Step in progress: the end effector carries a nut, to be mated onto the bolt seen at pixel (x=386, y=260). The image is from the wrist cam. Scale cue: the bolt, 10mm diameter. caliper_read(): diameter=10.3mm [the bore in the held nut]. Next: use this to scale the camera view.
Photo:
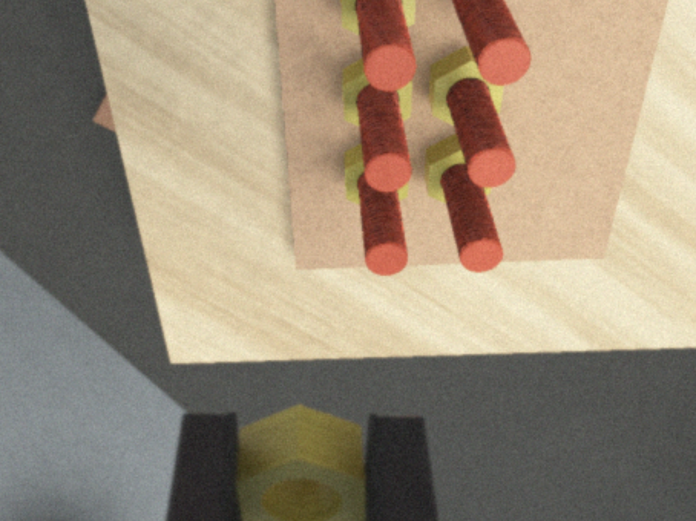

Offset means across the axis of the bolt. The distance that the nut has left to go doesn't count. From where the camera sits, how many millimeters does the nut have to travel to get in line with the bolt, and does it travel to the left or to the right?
16.4 mm, to the right

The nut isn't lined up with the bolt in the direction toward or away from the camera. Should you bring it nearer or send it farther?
Farther
